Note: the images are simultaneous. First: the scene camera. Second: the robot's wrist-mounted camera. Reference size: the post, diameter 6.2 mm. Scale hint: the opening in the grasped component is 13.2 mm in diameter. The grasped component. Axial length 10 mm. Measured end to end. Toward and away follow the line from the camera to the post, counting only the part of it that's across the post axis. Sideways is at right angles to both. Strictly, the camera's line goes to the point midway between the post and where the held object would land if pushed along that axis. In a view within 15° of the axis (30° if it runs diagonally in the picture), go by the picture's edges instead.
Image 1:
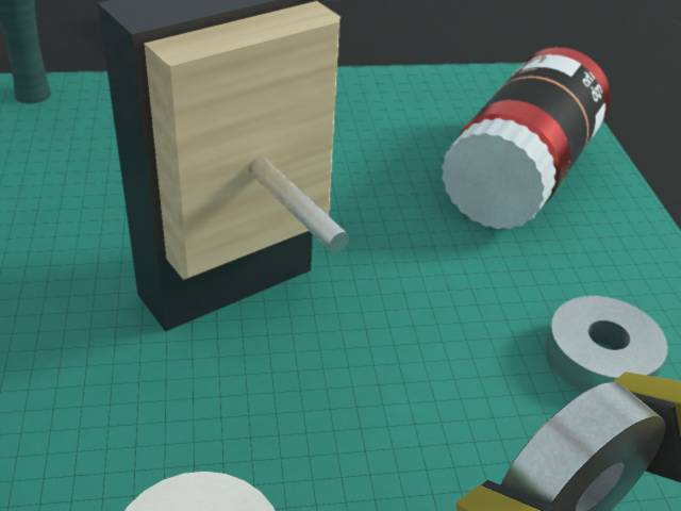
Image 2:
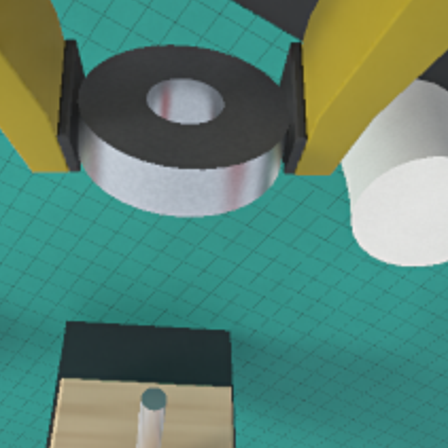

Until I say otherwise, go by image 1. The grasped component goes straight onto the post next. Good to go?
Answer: Yes. It's lined up and straight, so push it straight on.
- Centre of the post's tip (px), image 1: [339, 242]
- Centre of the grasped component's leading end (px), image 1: [561, 451]
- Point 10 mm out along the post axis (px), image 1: [362, 264]
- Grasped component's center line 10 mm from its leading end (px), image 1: [599, 487]
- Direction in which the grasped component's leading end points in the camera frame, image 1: [-0.58, -0.55, 0.60]
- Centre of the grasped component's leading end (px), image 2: [180, 146]
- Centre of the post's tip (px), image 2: [154, 398]
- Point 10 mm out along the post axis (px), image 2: [157, 373]
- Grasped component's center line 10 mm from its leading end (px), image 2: [185, 101]
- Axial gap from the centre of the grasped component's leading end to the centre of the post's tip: 7.68 cm
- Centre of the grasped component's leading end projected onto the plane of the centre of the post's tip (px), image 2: [151, 395]
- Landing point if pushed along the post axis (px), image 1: [340, 244]
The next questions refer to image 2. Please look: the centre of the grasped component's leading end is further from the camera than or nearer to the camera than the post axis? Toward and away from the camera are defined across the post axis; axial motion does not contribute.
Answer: Further
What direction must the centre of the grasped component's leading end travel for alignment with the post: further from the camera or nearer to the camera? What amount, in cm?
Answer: 0.08 cm nearer
